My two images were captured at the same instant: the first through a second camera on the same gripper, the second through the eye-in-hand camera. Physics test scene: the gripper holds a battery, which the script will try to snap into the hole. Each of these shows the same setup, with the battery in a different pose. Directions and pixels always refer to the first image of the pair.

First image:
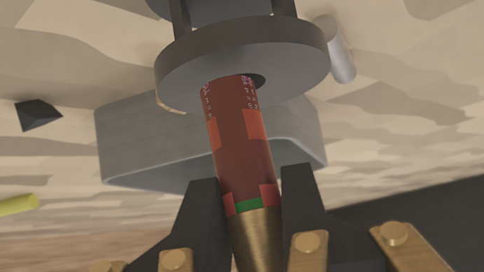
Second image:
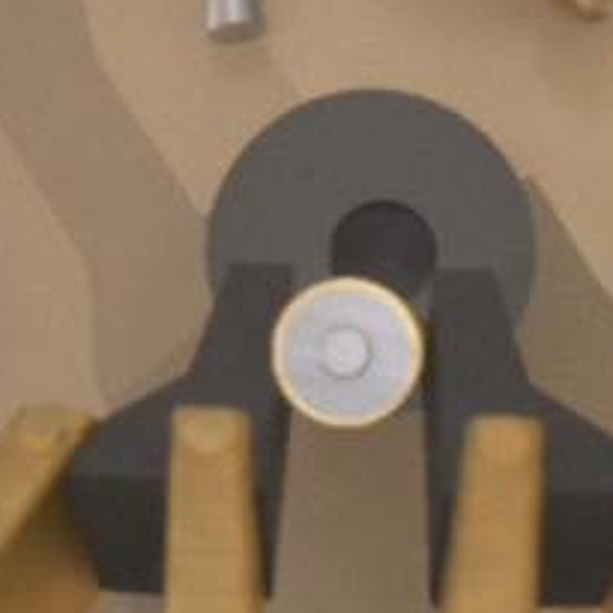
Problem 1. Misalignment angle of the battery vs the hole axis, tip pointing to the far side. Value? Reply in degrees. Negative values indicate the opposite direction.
3
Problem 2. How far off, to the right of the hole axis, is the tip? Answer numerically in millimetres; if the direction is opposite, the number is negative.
-3.1
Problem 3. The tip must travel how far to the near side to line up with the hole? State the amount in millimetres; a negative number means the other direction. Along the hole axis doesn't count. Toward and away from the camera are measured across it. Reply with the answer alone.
-14.5
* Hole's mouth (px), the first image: (237, 85)
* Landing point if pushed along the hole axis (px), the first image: (223, 67)

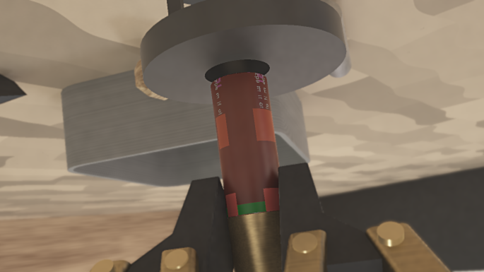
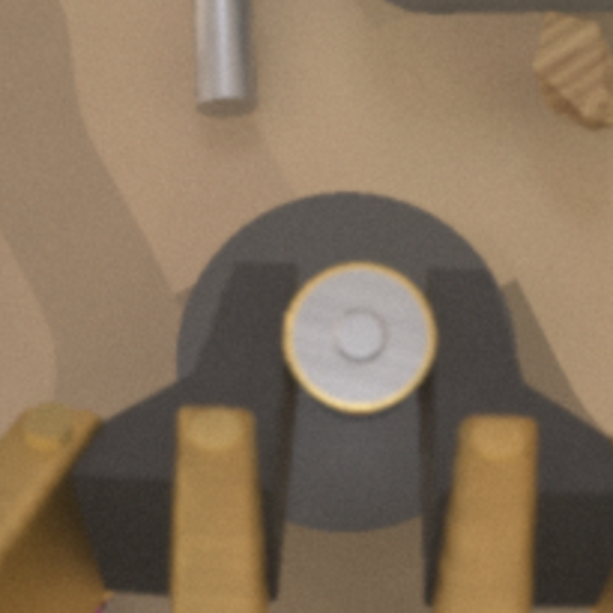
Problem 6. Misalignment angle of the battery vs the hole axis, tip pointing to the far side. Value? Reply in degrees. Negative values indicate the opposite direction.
0
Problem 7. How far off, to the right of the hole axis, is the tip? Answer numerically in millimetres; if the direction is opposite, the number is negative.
0.0
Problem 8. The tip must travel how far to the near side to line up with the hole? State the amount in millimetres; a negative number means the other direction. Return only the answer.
0.0
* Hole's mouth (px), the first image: (237, 72)
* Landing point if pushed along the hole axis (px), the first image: (237, 72)
